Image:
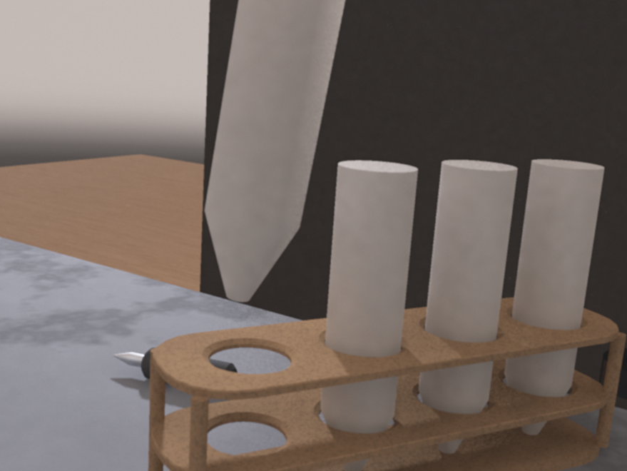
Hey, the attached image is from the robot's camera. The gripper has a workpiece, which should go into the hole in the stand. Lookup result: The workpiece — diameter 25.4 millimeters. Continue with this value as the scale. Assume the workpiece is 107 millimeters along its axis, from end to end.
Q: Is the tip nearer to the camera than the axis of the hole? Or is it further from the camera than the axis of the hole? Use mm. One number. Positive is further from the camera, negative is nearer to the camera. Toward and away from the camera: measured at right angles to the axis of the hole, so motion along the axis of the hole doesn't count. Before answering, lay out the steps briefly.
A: Tip at [238, 297], hole at [250, 354]
Gap along the axis ≈ 26.7 mm
Pushed straight in, it lands at [233, 388]
Its miss has a component of 34.1 px nearer to the camera
Scale that way ≈ 1.32 px/mm
Offset = 34.1 / 1.32 = 25.8 mm
Answer: -25.8
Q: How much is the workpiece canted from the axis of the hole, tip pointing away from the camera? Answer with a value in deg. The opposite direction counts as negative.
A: 4
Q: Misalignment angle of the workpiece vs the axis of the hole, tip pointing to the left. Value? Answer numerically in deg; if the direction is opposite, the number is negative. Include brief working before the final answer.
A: Tip at [238, 297]
50 mm back along its center line: [270, 116]
If it were straight, that would be at [246, 111]
The difference has a component of 24.4 px to the right
At about 3.92 px/mm, that's 24.4 / 3.92 = 6.2 mm
Its back end leans asin(6.2 / 50) = 7° that way, so its tip points to the left
Answer: 7
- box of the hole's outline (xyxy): [208, 340, 291, 371]
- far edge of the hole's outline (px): [250, 340]
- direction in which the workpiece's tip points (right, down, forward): [-0.19, 0.94, 0.29]
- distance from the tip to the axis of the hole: 26.1 mm
